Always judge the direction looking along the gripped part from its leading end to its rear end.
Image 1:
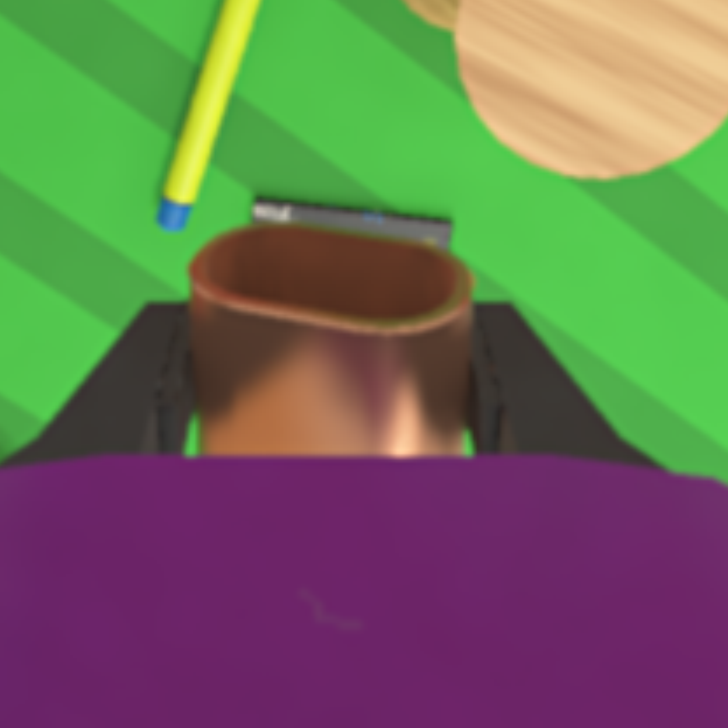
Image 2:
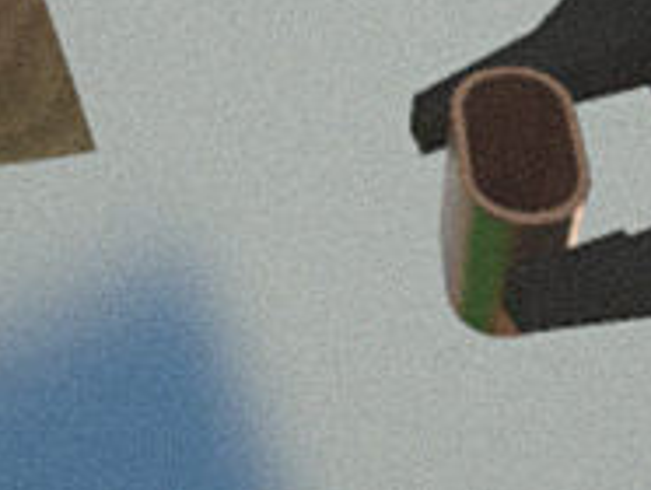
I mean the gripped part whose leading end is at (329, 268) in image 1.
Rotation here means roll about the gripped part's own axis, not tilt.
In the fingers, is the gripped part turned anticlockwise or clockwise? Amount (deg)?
19° clockwise
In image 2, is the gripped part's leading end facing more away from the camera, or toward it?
toward
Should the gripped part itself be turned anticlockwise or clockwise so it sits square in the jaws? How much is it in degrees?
19° anticlockwise
